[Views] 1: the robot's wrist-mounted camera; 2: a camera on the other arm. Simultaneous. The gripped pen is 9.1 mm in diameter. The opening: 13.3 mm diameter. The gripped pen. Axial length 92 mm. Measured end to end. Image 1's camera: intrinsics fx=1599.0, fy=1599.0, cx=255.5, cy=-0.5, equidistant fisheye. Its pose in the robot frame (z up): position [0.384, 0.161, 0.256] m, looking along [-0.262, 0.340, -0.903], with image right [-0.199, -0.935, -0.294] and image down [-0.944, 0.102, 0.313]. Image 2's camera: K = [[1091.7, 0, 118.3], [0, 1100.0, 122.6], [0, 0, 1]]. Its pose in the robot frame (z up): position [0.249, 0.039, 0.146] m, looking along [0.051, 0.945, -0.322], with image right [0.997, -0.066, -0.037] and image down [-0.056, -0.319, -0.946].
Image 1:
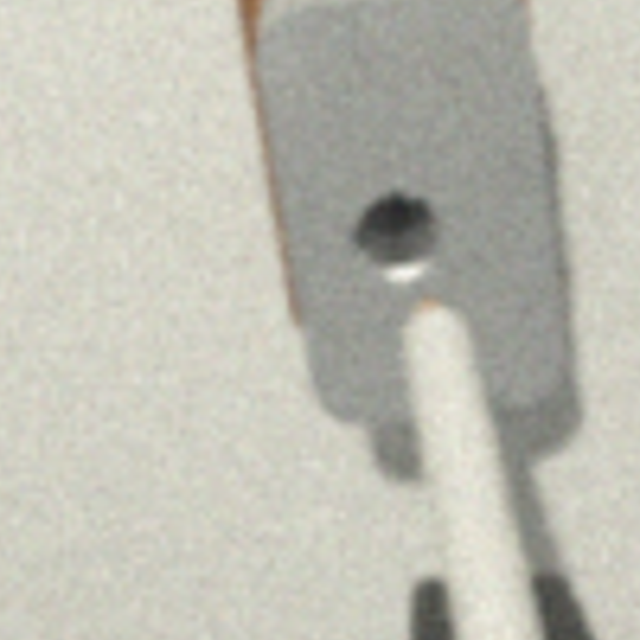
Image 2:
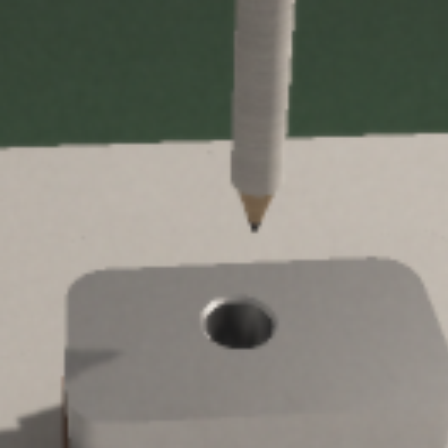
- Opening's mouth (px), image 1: (398,234)
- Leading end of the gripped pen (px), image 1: (427,297)
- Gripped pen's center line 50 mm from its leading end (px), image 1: (469,500)
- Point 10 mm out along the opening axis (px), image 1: (400,262)
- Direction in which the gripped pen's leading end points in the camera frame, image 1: [0.00, -0.29, 0.96]
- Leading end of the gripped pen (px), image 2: (254,230)
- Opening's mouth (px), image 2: (238,321)
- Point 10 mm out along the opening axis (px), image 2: (240,283)
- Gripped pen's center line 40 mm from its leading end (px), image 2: (263,41)
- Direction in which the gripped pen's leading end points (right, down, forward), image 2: [0.04, 0.81, 0.59]
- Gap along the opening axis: 25 mm
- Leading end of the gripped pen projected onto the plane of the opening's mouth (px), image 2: (249,334)
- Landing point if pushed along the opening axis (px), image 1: (419,222)
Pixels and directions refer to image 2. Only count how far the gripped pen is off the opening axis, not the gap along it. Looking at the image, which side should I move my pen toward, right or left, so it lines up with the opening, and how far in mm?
Left, 2 mm
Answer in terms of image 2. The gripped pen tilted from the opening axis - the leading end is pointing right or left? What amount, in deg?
0°
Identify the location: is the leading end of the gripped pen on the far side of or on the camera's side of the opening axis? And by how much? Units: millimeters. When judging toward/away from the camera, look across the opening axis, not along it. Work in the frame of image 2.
Camera's side, 3 mm
